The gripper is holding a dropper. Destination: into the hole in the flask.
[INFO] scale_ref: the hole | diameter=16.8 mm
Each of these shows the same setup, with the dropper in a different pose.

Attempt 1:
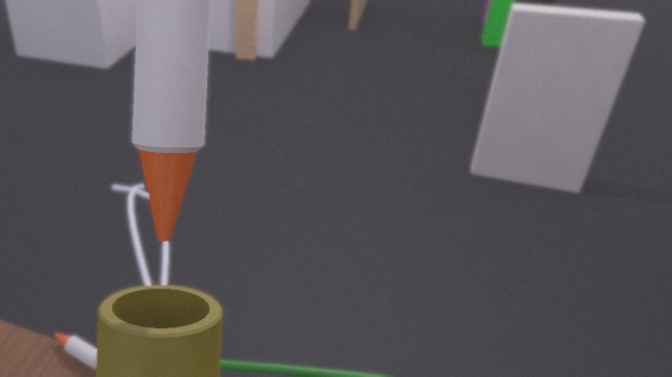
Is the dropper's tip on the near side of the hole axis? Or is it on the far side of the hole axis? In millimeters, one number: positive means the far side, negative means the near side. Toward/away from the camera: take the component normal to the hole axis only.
0.0

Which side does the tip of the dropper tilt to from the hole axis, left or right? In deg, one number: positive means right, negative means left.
0

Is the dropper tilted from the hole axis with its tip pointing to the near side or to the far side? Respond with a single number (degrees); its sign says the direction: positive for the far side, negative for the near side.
0

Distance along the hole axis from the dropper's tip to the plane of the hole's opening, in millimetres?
11.6 mm

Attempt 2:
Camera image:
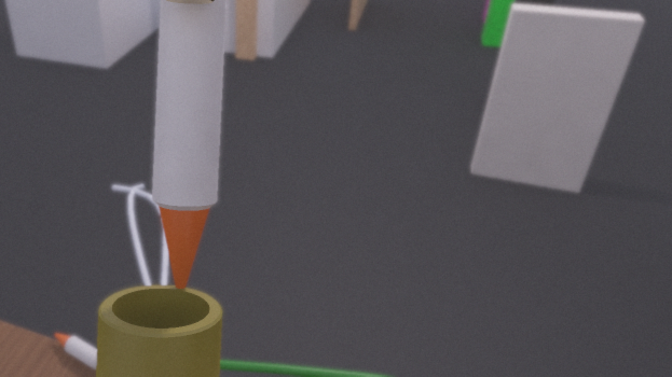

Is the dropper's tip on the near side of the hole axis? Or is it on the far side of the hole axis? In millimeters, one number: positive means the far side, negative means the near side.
9.0

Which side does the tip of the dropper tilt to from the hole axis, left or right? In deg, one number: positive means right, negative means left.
0

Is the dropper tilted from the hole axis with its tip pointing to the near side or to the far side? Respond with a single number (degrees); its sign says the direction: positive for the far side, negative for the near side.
0

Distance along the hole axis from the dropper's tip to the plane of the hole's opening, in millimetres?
0.2 mm

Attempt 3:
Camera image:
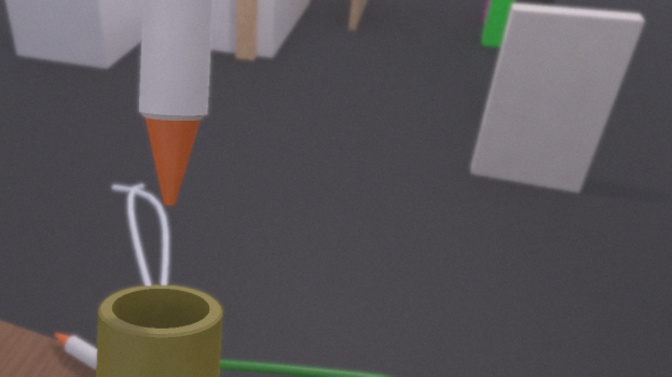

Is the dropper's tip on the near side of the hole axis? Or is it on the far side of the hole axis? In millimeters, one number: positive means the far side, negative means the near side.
5.3

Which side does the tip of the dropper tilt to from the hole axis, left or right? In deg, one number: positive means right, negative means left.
0

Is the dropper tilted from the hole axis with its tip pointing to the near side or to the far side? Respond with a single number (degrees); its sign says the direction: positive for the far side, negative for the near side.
2

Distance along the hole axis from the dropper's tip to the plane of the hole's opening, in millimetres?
16.7 mm

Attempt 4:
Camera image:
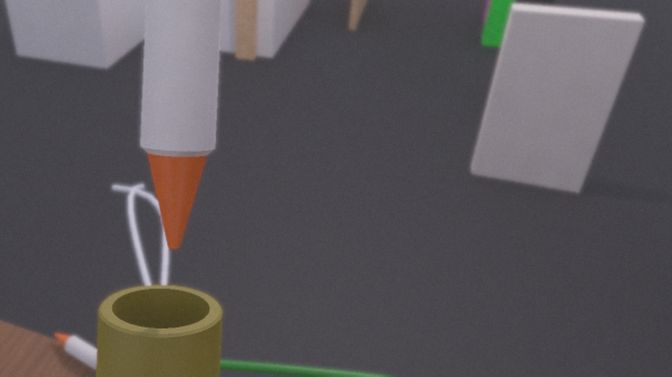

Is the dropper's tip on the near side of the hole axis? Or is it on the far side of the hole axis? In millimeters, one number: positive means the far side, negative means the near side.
-3.7

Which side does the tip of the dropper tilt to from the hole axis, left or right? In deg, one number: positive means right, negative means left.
0

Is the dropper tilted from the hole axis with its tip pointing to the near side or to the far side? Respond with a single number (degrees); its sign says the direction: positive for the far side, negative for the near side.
0

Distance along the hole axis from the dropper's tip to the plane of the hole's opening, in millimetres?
11.5 mm

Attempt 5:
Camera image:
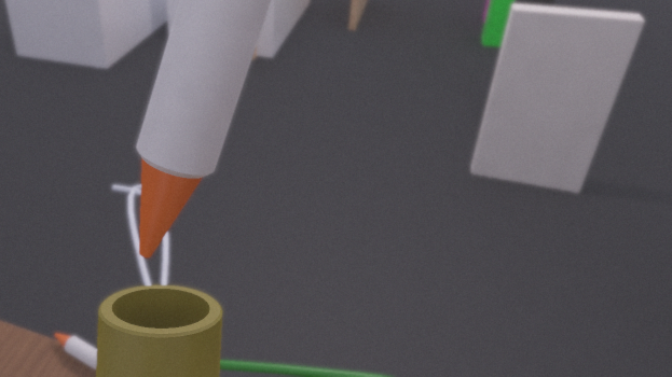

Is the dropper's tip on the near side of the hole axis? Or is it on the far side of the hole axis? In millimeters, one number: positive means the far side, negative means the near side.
-8.3

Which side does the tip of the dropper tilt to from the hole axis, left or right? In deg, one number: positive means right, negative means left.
-14

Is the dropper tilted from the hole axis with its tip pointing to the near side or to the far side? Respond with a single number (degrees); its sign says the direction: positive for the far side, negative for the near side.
12

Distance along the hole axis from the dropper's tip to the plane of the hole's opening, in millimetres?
11.7 mm

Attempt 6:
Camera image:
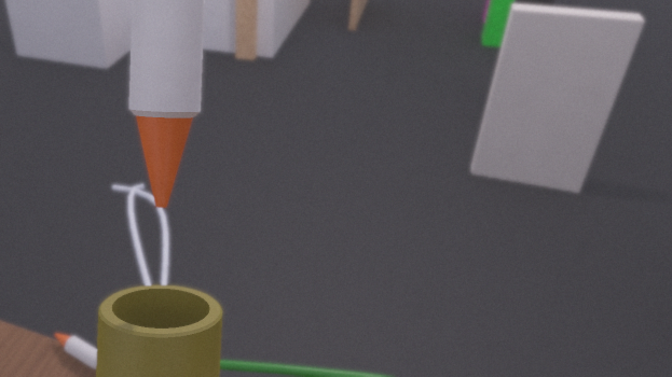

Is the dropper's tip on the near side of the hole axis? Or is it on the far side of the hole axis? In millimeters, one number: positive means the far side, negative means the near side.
0.9

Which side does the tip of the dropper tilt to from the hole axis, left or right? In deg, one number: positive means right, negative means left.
0

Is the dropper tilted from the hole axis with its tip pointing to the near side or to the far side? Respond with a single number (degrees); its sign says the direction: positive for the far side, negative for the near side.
0

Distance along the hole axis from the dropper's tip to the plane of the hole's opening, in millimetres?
17.1 mm

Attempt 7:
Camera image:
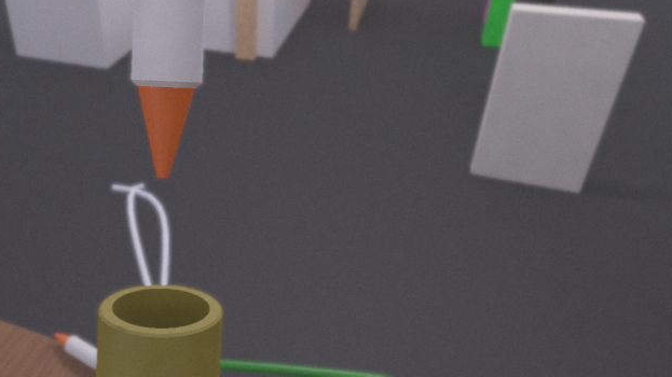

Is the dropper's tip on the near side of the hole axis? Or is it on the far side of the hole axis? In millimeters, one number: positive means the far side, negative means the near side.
2.0

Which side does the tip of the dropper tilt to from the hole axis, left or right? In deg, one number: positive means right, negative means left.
0

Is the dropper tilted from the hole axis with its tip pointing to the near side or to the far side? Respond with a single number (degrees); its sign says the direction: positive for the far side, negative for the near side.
0

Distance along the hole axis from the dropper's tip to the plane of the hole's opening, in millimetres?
22.1 mm

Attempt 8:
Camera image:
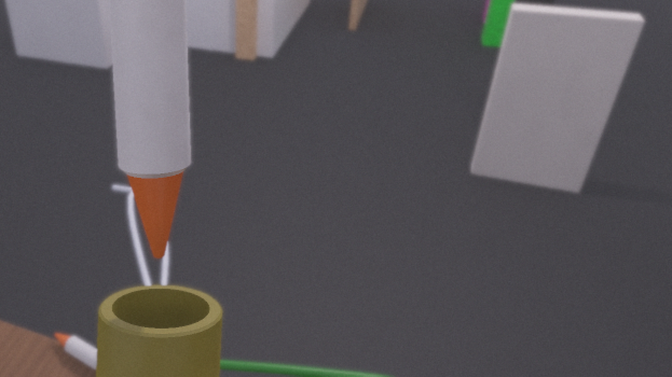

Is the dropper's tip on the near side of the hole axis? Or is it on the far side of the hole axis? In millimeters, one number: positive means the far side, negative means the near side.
1.6

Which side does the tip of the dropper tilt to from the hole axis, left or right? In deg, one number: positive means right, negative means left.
5

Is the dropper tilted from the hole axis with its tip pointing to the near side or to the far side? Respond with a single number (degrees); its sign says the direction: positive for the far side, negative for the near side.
8

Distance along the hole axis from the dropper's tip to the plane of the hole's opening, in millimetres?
8.3 mm
